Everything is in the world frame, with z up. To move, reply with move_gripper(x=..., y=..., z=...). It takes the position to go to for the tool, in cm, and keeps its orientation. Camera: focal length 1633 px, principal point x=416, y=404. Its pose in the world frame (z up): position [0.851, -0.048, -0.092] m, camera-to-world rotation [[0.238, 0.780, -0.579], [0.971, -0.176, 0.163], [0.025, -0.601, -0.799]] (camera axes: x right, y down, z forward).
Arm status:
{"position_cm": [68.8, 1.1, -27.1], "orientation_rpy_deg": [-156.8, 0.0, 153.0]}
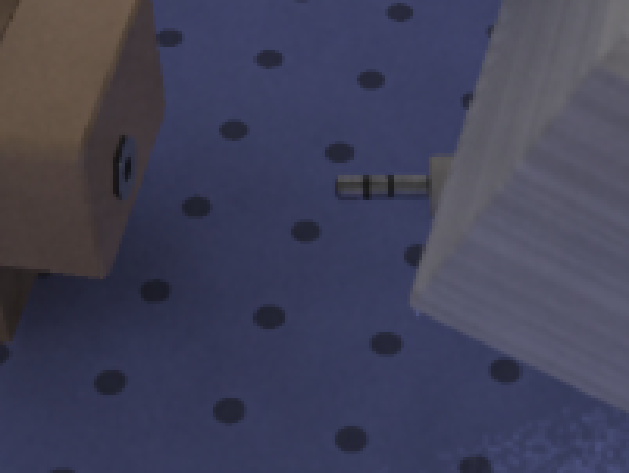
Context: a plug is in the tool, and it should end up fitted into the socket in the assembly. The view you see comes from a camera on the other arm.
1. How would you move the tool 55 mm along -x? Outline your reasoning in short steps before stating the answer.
Now at [68.8, 1.1, -27.1]
Move by [-5.5, 0.0, 0.0]
x: 68.8 - 5.5 = 63.3
y: 1.1 + 0.0 = 1.1
z: -27.1 + 0.0 = -27.1
Final answer: move_gripper(x=63.3, y=1.1, z=-27.1)
